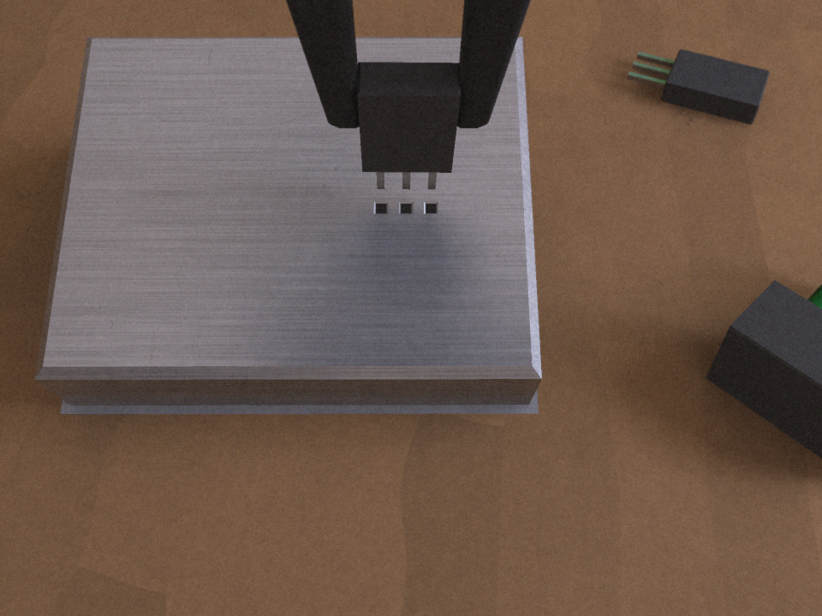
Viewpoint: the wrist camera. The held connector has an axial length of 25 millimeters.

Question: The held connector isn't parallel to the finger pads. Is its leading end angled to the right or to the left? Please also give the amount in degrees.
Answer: 1° left

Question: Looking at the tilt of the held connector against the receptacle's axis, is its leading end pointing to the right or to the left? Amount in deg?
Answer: 1° left

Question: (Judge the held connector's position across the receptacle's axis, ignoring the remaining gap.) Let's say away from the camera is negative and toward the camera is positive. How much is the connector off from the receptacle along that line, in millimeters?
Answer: -2.0 mm
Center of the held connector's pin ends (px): [406, 185]
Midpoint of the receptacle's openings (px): [406, 207]
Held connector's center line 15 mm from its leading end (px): [407, 126]
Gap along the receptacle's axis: 2.7 mm
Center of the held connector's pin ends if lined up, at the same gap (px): [405, 198]
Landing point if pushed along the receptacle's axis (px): [406, 195]
